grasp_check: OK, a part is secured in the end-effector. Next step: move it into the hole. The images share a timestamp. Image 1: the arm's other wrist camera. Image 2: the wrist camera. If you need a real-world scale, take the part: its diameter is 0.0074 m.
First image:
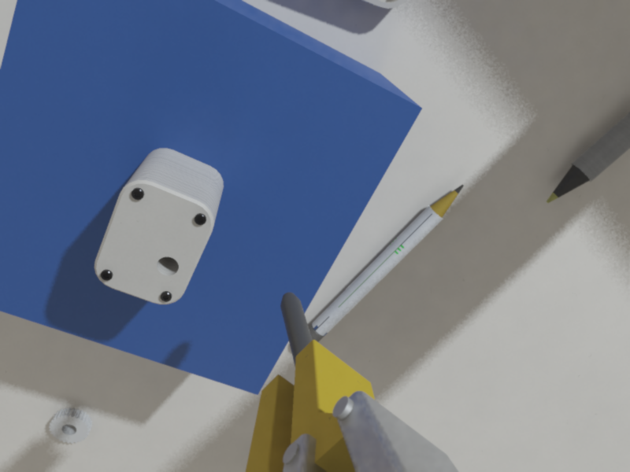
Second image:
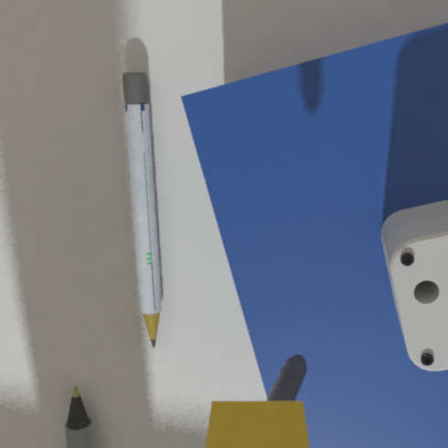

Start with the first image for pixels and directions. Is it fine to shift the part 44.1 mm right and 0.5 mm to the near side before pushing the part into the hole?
Not yet. That move goes the wrong way. Swing the part's rear end 8.7 degrees left and 3.1 degrees to the near side, pivoting on its leading end. Move the part 44.1 mm left and 0.5 mm to the near side. Then push it straight in.
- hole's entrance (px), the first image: (167, 266)
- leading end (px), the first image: (288, 297)
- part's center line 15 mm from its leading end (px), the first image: (296, 324)
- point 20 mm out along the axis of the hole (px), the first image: (156, 296)
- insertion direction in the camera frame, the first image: [-0.07, -0.43, 0.90]
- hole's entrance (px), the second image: (426, 292)
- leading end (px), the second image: (298, 361)
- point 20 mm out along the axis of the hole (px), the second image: (437, 317)
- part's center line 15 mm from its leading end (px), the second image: (287, 385)
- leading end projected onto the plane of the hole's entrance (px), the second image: (299, 348)
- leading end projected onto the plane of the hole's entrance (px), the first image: (288, 284)
